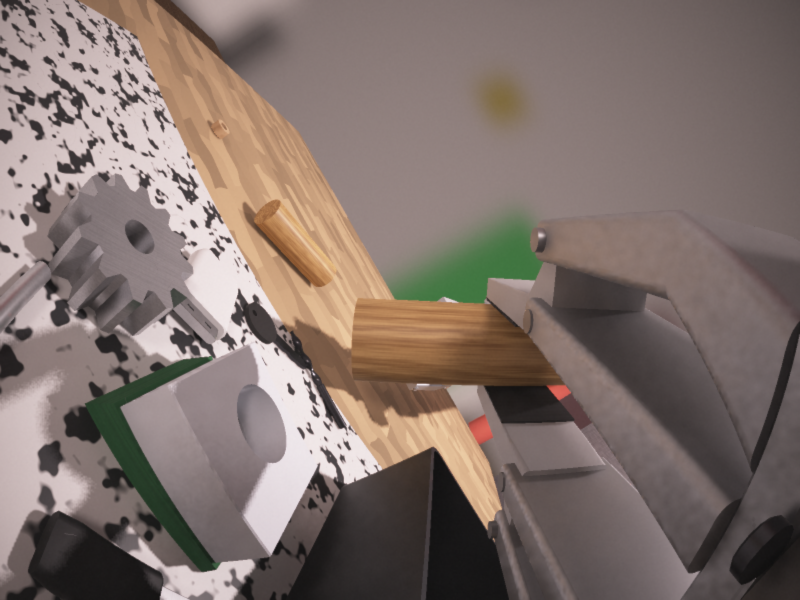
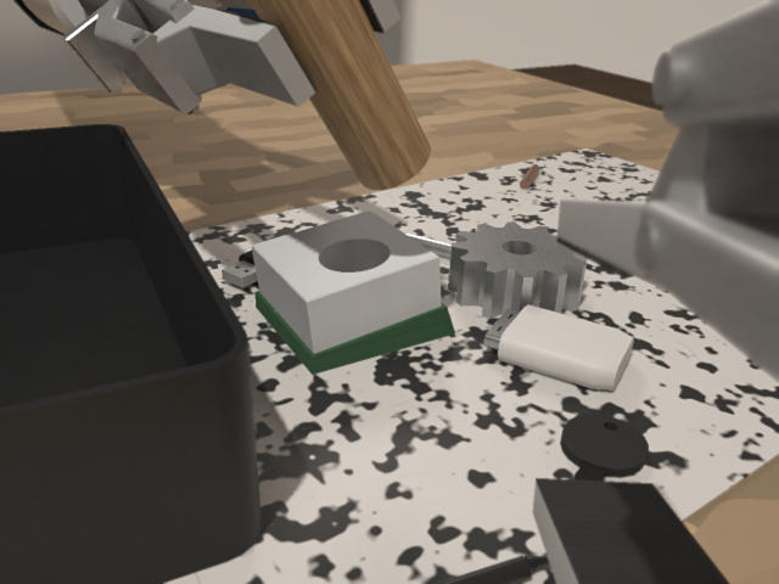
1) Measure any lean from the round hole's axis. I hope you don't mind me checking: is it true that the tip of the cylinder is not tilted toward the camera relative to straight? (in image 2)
Yes

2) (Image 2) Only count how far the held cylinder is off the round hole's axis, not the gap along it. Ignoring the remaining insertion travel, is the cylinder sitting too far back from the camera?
No.

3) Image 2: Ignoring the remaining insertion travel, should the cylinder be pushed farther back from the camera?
Yes.

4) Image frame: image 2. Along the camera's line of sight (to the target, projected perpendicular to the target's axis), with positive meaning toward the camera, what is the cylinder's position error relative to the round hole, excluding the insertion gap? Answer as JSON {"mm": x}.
{"mm": 6.0}

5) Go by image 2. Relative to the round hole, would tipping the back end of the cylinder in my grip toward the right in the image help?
Yes

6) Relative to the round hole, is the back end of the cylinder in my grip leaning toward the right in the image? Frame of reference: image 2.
No

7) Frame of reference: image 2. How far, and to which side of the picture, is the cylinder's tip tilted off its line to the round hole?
21° to the right

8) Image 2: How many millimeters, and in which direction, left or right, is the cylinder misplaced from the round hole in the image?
15.7 mm, right

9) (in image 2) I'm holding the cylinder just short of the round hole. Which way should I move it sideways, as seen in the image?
Left.
